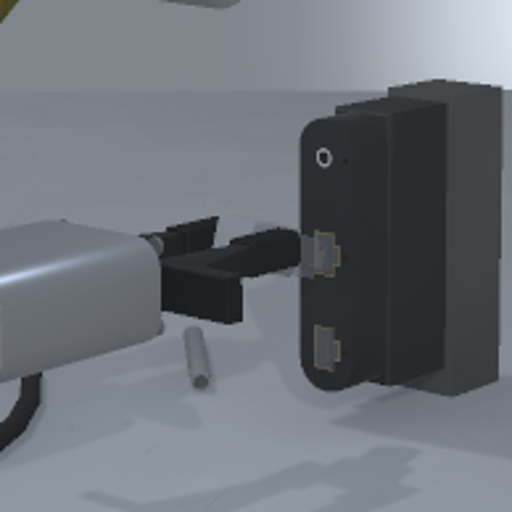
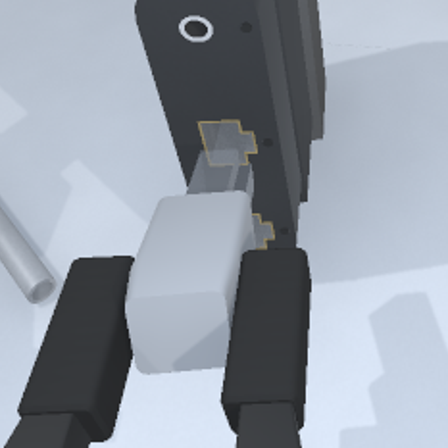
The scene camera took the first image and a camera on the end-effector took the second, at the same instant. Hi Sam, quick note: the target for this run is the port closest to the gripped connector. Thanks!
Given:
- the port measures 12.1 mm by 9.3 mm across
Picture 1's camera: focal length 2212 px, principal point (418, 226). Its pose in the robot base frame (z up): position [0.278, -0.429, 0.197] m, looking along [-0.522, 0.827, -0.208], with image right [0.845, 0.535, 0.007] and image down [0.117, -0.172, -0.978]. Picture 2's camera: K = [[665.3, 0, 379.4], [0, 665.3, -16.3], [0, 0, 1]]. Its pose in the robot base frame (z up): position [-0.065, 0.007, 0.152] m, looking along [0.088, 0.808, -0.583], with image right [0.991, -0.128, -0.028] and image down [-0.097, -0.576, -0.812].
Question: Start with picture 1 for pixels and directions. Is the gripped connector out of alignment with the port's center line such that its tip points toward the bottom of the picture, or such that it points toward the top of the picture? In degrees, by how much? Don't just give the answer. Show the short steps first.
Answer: Tip at (308, 257)
10 mm back along its center line: (288, 252)
If it were straight, that would be at (286, 263)
The difference has a component of 10.0 px toward the top of the picture
At about 3.45 px/mm, that's 10.0 / 3.45 = 2.9 mm
Its tail end leans asin(2.9 / 10) = 17° that way, so its tip points toward the bottom of the picture
So: 17° down
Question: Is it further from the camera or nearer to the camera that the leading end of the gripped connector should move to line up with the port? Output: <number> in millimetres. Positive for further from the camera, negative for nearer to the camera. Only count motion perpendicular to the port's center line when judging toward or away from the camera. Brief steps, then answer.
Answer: Picture 1: tip at (308, 257), port at (324, 253)
Picture 2: tip at (223, 177), port at (224, 143)
Let g be the gap along the axis, d the offset away from picture 1's camera, and s the offset downward in picture 1
s ≈ 0.0 mm
In picture 1 it looks 4.6 mm out along the axis: 0.67 g + 0.75 d = 4.6
In picture 2 it looks 1.0 mm across the axis (right is positive): -0.81 d + 0.59 s = 1.0
Solving: g = 8.2 mm, d = -1.2 mm
So: 1.2
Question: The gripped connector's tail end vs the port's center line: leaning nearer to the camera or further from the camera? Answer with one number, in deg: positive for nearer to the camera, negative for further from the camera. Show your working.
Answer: Tip at (308, 257)
10 mm back along its center line: (288, 252)
If it were straight, that would be at (286, 263)
The difference has a component of 3.8 px nearer to the camera
At about 2.54 px/mm, that's 3.8 / 2.54 = 1.5 mm
Its tail end leans asin(1.5 / 10) = 9° that way, so its tip points further from the camera
So: 9
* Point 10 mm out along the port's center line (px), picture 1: (302, 259)
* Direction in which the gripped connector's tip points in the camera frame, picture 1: [0.54, 0.16, 0.83]
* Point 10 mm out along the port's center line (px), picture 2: (215, 186)
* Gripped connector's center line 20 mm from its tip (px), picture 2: (203, 249)
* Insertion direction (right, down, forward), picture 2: [-0.03, -0.58, 0.81]
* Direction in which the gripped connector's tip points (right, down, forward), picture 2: [-0.07, -0.29, 0.96]
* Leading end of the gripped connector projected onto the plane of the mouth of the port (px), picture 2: (229, 142)
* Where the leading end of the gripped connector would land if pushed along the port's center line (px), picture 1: (327, 252)
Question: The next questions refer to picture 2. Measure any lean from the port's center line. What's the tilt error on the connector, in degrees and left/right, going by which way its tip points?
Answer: 3° right
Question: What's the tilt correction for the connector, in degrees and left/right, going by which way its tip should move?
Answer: 3° left
